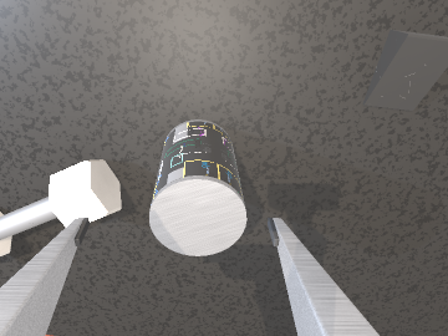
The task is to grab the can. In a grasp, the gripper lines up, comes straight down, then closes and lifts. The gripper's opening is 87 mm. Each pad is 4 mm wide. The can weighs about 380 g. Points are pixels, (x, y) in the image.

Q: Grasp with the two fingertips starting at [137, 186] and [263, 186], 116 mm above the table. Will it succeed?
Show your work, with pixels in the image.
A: Way in: clear.
Between the pads: nothing. They close 6 mm short of it.
Answer: No.
